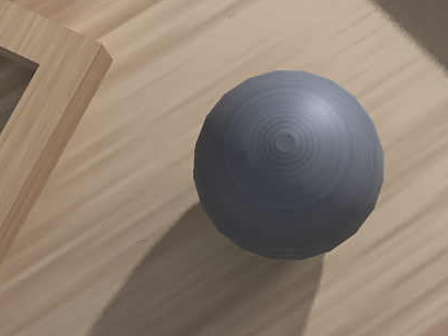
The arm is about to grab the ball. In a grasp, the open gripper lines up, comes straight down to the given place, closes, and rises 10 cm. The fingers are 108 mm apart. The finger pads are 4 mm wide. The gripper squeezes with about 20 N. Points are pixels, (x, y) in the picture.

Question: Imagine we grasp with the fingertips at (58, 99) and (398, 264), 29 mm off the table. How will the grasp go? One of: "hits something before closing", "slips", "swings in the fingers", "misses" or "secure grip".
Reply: secure grip
